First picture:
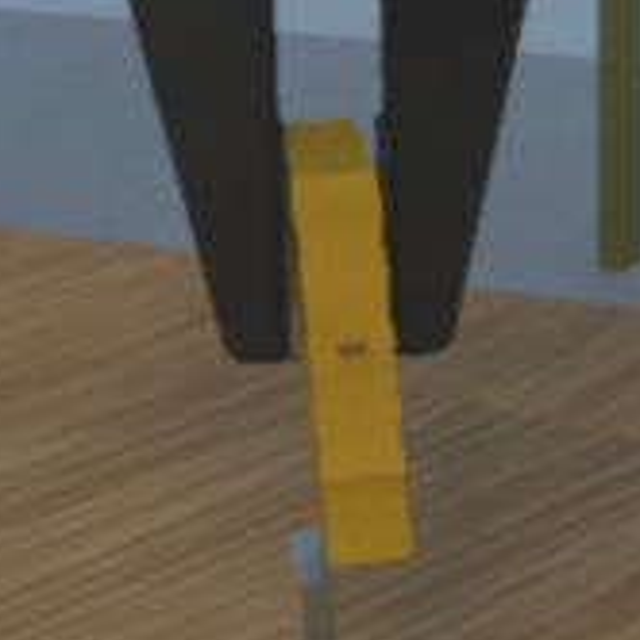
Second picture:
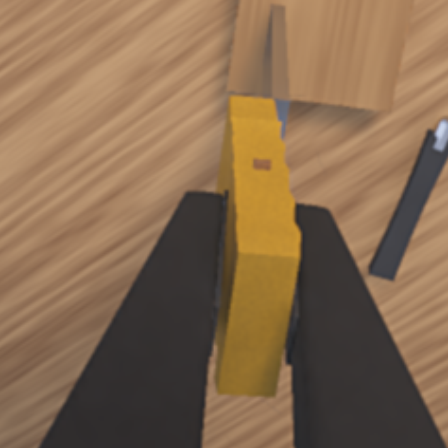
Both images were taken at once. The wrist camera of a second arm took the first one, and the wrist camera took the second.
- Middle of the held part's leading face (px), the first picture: (361, 526)
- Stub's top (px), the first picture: (311, 557)
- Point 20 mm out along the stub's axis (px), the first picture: (304, 363)
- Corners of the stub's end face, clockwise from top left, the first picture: (289, 534), (320, 532), (333, 582), (300, 584)
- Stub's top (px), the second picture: (275, 135)
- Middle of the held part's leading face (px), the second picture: (244, 147)
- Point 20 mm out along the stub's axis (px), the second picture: (276, 212)
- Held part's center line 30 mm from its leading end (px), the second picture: (253, 272)
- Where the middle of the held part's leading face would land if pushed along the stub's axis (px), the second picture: (245, 139)
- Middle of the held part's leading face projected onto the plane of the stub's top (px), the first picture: (362, 549)

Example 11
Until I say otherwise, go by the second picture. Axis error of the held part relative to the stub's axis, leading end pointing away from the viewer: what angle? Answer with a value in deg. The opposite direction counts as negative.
+2

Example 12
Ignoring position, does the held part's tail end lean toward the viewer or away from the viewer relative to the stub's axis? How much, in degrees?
Toward, 2°

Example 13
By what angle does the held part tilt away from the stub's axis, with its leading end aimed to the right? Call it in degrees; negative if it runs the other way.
-4

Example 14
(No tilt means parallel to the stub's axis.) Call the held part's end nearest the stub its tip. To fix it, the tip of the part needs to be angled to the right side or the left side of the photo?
It needs to be angled to the right side.

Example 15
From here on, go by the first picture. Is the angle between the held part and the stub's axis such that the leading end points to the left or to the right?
Right

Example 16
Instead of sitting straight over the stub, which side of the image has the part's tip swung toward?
Right
